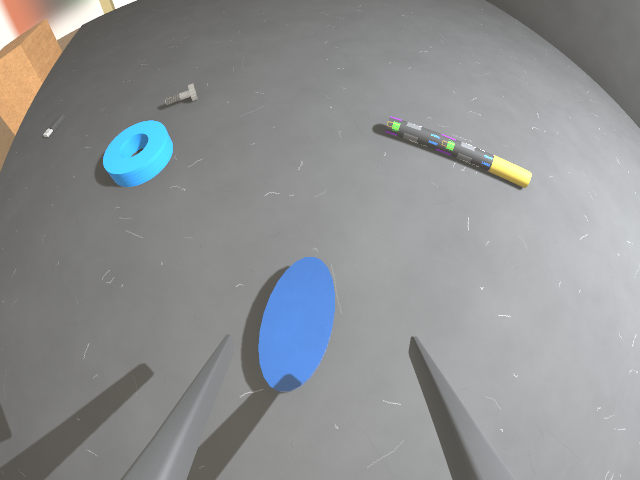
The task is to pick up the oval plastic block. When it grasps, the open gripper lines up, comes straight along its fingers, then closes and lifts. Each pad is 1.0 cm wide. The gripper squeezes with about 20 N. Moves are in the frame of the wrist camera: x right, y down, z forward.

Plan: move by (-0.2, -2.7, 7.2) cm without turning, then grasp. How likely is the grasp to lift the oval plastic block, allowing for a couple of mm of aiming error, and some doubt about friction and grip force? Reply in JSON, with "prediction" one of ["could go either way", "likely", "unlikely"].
{"prediction": "unlikely"}

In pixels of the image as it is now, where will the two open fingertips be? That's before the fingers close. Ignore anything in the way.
(260, 264) and (375, 265)
